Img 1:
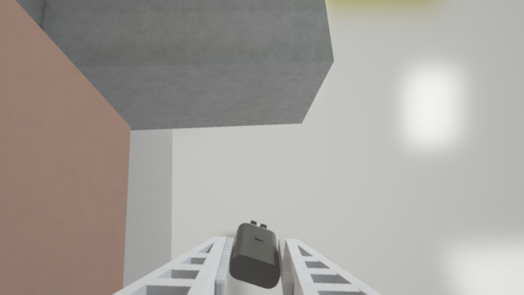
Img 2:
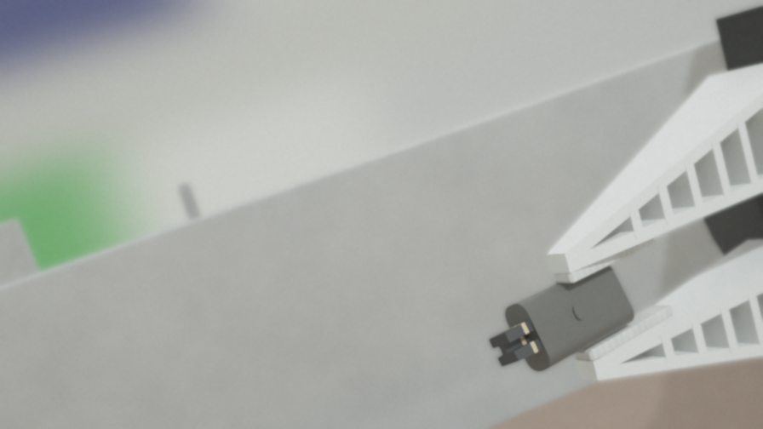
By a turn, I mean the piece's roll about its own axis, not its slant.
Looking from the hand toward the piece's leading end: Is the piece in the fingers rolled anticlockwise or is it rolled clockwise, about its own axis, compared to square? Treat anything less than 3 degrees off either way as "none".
clockwise

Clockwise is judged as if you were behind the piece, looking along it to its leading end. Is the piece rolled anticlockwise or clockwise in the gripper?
clockwise

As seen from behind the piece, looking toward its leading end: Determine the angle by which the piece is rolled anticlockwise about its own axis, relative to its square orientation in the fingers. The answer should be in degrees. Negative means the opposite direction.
-17
